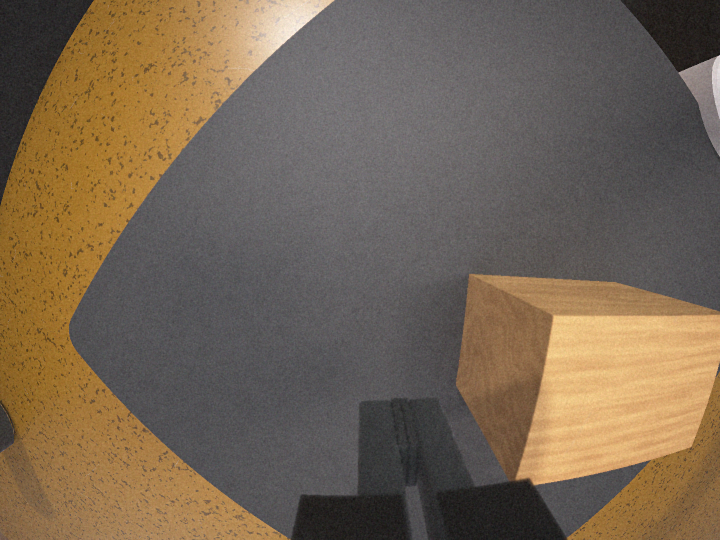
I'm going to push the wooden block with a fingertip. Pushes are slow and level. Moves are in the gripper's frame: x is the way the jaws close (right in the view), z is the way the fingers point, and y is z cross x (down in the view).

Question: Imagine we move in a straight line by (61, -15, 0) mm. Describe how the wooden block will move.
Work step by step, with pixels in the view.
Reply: The push goes from (398, 416) to (578, 356).
In the view, it goes mostly right.
The center of mass is at (584, 359). Projected to the push's height, it's at (629, 388).
The push's line passes above the center of mass.
Pushing right, above the center of mass, turns it clockwise.
Answer: It slides, and turns clockwise by about 10° (seen from above).
